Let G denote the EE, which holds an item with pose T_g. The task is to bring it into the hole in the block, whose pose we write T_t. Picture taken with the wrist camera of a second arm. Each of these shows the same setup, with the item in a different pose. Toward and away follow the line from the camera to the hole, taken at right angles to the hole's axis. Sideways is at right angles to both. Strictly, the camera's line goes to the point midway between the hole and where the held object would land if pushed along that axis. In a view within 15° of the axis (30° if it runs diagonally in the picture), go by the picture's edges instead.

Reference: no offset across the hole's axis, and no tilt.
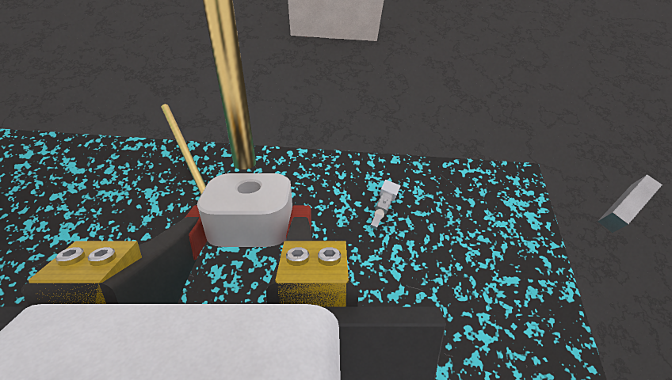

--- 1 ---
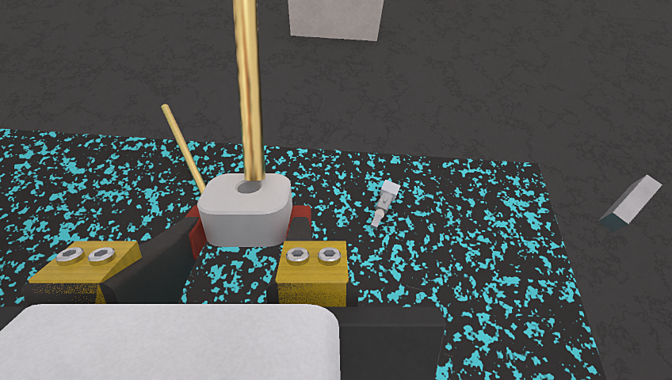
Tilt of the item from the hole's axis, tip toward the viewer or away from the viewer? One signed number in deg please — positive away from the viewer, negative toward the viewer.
-18
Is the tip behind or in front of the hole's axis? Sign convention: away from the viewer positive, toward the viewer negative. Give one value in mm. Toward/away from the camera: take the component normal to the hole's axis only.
3

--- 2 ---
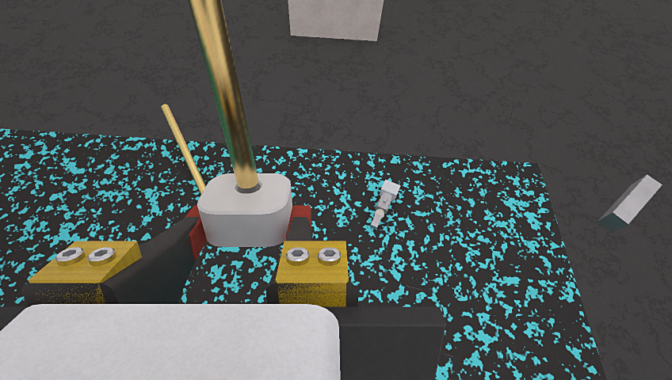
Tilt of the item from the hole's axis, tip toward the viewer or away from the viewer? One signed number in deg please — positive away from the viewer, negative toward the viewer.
7
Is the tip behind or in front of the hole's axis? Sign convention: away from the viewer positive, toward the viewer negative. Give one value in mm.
0

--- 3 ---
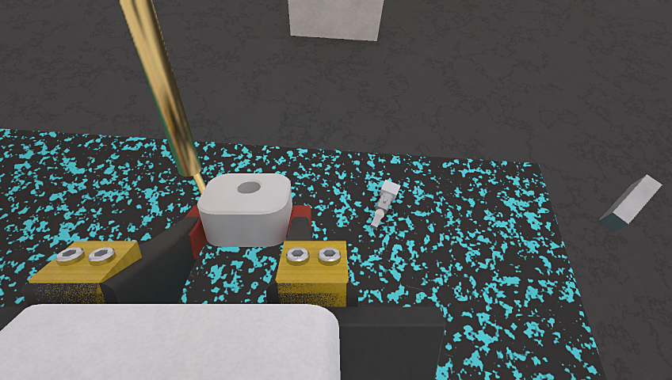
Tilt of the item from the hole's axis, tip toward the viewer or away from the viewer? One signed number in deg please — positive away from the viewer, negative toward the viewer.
4

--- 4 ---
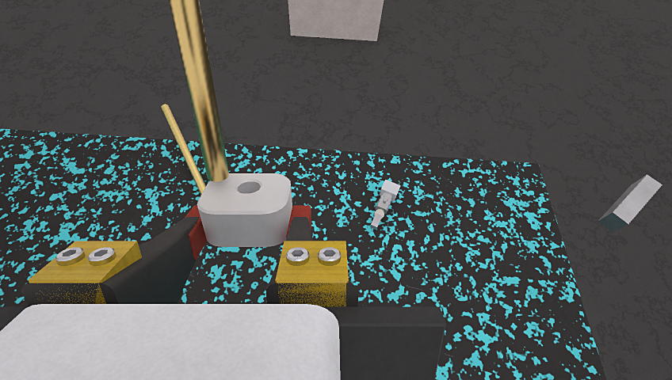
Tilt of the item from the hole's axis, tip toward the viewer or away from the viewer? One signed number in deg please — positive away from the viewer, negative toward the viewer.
1
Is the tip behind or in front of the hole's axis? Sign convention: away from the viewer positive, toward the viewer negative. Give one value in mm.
7

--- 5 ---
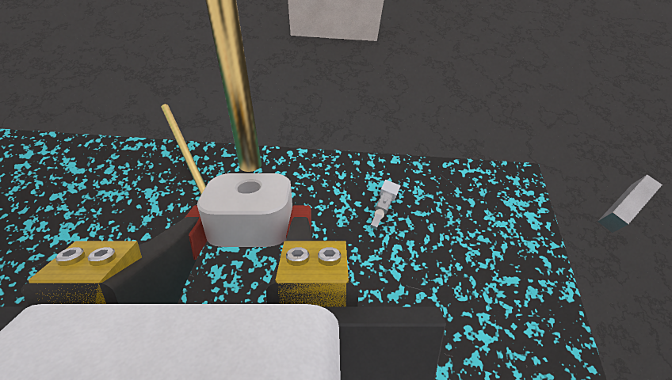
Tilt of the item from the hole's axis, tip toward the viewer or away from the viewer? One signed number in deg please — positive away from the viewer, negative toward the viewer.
4
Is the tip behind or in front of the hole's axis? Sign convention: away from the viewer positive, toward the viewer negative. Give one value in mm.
0
